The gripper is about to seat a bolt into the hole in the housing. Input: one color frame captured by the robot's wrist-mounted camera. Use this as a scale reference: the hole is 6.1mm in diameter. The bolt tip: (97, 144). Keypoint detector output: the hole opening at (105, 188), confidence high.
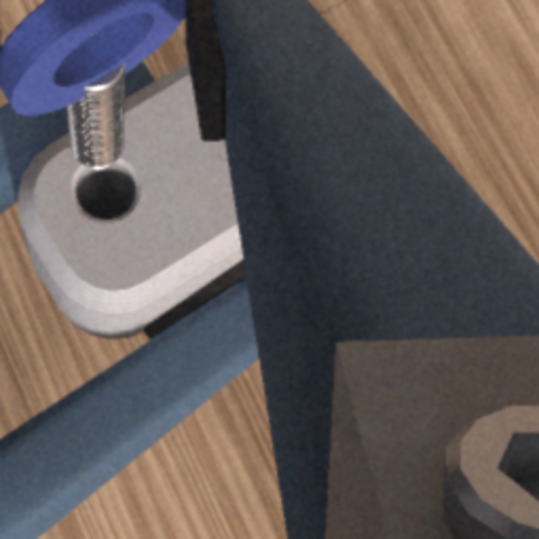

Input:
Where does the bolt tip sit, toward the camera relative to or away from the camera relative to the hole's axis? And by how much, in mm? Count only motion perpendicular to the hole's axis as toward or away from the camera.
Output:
Away, 1.0 mm
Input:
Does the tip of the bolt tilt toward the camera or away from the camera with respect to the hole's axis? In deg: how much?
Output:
0 degrees
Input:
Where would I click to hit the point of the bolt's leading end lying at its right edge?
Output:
(123, 144)
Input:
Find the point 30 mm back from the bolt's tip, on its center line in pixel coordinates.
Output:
(92, 19)
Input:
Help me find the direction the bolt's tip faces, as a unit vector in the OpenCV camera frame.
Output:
[0.02, 0.35, 0.94]
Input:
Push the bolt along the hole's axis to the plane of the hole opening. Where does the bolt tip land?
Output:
(98, 179)
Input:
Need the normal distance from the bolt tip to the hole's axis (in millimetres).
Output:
1.2 mm
